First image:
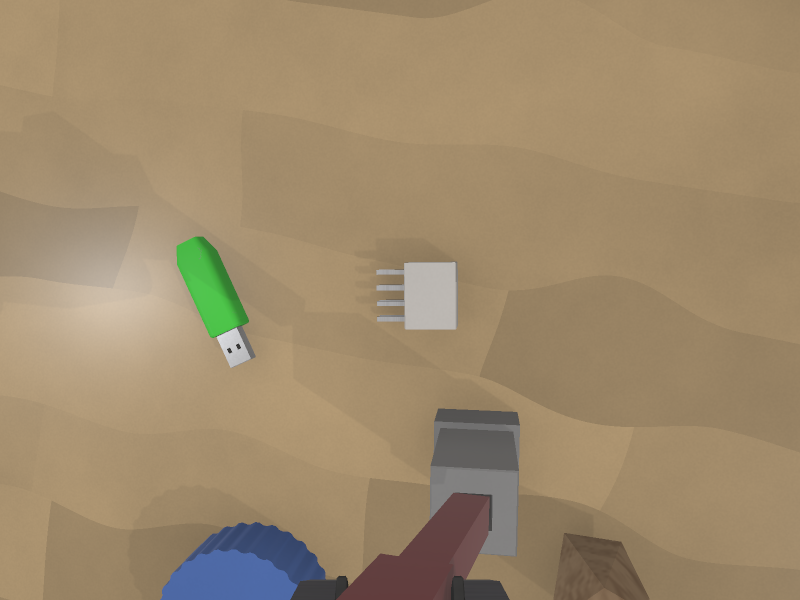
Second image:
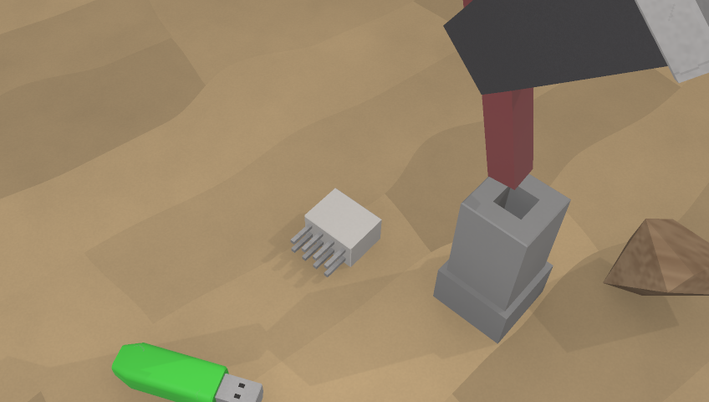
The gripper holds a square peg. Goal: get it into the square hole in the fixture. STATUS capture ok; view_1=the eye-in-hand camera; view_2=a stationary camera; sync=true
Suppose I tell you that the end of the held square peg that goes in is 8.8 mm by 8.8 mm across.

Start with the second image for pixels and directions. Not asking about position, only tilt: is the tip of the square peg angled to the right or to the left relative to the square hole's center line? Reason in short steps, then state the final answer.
Tip at [510, 173]
20 mm back along its center line: [508, 124]
If it were straight, that would be at [524, 122]
The difference has a component of 14.6 px to the left
At about 3.99 px/mm, that's 14.6 / 3.99 = 3.7 mm
Its back end leans asin(3.7 / 20) = 11° that way, so its tip points to the right
Answer: Right
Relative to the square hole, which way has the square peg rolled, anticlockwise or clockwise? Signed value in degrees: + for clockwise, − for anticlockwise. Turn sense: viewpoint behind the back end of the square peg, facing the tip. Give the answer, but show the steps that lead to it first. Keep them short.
Across its tip, its midline runs from [497, 166] to [524, 179]
Matched to the square hole, that would run from [497, 166] to [524, 179]
So it's rolled about 0°
Answer: 0
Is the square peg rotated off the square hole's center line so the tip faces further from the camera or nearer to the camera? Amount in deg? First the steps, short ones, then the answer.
Tip at [510, 173]
20 mm back along its center line: [508, 124]
If it were straight, that would be at [524, 122]
The difference has a component of 5.2 px nearer to the camera
At about 2.78 px/mm, that's 5.2 / 2.78 = 1.9 mm
Its back end leans asin(1.9 / 20) = 5° that way, so its tip points further from the camera
Answer: 5° further
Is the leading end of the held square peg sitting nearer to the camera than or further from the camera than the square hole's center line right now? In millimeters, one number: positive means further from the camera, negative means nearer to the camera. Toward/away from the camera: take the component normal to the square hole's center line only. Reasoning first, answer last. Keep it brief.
The second image: tip at [510, 173], square hole at [516, 200]
The first image: tip at [470, 512], square hole at [473, 511]
Let g be the gap along the axis, d the offset away from the second image's camera, and s the offset to the right in the second image
s ≈ -3.7 mm
In the second image it looks 6.8 mm out along the axis: 0.64 g + 0.77 d + 0.01 s = 6.8
In the first image it looks -0.6 mm across the axis (right is positive): 0.92 d + 0.4 s = -0.6
Solving: g = 9.5 mm, d = 1.0 mm
Answer: 1.0
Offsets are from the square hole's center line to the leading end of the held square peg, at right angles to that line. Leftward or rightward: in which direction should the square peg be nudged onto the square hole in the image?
Rightward
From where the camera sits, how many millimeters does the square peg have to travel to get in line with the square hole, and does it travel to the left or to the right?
3.7 mm, to the right
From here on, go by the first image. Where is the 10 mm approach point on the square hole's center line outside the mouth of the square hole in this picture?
[472, 529]
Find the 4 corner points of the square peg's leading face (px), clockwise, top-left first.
[453, 492], [489, 496], [488, 533], [452, 529]
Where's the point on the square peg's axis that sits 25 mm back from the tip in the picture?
[448, 546]
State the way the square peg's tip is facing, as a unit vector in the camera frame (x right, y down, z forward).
[0.29, 0.06, 0.96]
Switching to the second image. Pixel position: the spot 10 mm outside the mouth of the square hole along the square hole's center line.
[523, 178]
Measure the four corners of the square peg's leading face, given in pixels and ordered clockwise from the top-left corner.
[506, 155], [533, 169], [514, 190], [487, 176]
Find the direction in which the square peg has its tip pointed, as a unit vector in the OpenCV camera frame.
[0.19, 0.58, 0.79]
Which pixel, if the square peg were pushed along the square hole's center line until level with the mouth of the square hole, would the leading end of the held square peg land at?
[504, 194]
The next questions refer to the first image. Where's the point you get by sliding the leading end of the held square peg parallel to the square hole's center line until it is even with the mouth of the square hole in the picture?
[471, 497]
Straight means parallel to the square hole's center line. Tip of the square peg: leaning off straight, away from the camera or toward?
Away
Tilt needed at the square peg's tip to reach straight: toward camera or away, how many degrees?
Toward, 8°
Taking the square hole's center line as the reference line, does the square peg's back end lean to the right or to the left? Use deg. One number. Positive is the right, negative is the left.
-9
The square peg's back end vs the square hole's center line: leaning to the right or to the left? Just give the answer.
Left
